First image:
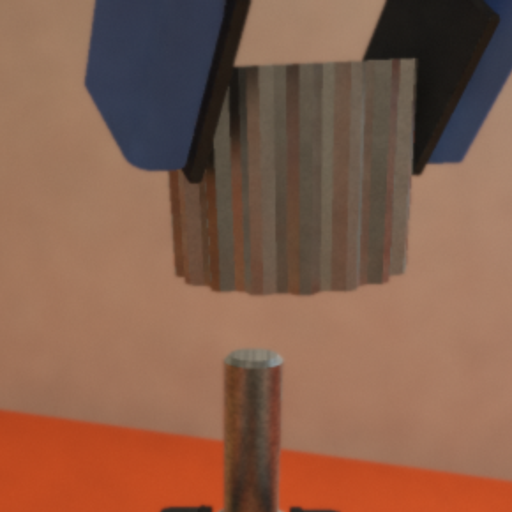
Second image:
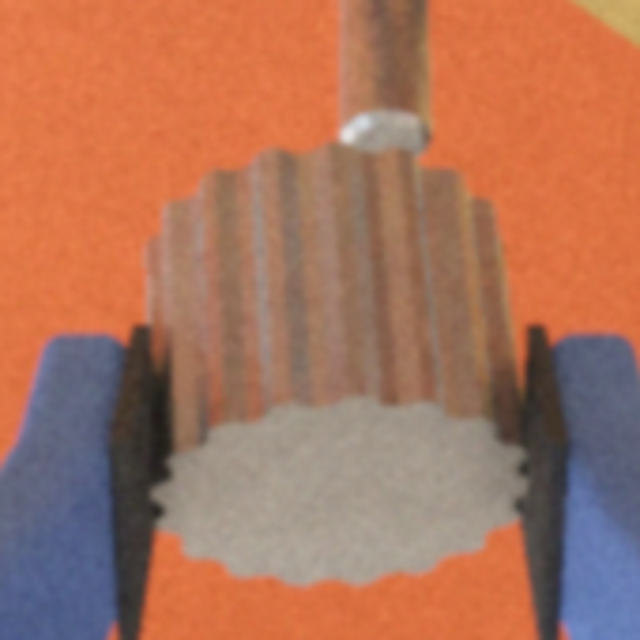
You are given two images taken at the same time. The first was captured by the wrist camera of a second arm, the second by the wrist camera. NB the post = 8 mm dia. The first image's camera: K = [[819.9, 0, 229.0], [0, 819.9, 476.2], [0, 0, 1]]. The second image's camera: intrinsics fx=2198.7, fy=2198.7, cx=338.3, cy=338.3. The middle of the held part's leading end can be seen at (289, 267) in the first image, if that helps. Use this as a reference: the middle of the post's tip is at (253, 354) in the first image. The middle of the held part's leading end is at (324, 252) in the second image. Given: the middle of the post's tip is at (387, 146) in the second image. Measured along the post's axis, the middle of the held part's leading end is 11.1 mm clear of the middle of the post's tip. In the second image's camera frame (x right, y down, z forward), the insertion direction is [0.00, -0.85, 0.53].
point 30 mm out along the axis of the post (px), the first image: (257, 110)
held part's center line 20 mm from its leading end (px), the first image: (288, 100)
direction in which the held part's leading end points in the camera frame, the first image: [0.04, 0.89, 0.45]
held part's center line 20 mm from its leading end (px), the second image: (339, 455)
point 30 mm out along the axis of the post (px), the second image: (391, 445)
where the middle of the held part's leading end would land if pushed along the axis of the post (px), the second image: (325, 147)
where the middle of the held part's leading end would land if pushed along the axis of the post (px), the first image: (286, 349)

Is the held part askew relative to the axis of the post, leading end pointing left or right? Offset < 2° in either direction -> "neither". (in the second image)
left

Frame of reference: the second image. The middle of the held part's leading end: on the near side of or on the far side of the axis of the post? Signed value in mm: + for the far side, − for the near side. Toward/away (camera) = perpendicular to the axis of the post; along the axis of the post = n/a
0

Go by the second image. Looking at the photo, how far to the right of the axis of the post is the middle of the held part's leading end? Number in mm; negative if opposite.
-5
